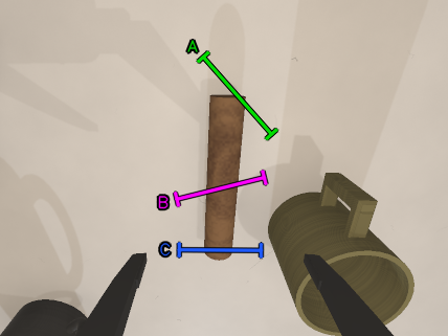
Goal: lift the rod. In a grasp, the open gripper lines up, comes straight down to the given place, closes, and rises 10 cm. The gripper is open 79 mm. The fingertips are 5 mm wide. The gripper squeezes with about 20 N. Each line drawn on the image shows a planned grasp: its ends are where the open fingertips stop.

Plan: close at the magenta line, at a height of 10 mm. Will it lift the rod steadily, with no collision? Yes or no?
Yes
